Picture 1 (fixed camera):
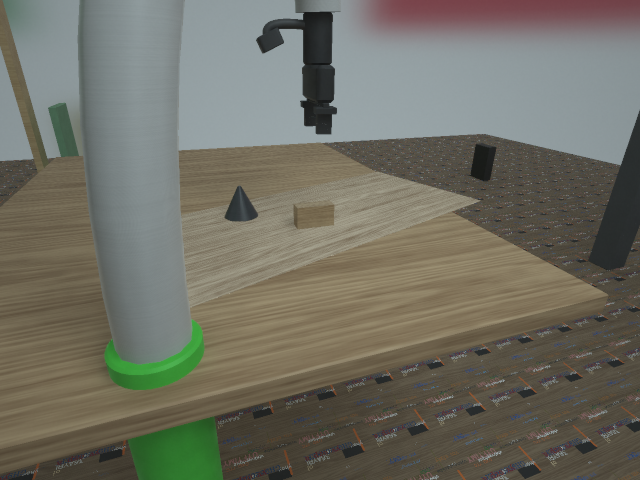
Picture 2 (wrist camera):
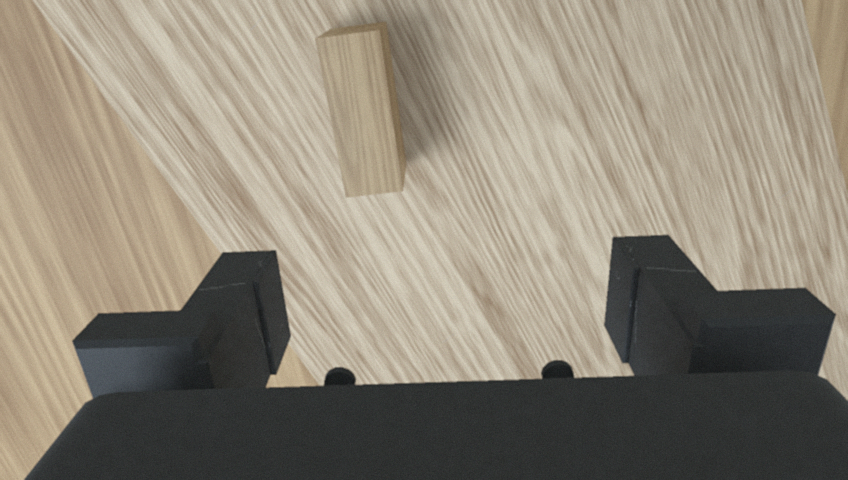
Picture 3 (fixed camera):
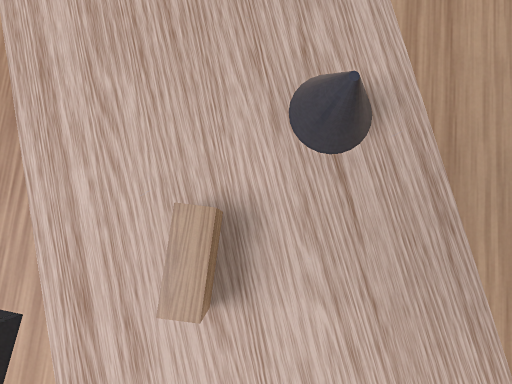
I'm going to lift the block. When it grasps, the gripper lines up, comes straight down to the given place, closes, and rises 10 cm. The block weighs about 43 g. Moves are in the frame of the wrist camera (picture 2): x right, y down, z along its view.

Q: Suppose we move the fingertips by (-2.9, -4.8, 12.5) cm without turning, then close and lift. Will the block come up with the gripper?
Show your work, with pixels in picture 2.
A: Open fingertips: (286, 163) and (456, 155)
Their height above the table: 3.1 cm
Way in: clear.
The fingers overlap it by 0.9 cm from their tips.
Width at the pads: 2.7 cm
Once gripped, the pads press on it head-on.
Weight: about 43 g
Center of mass: (366, 108), 2.1 cm horizontally from the middle of where it's gripped
The pads can hold that.
Answer: Yes
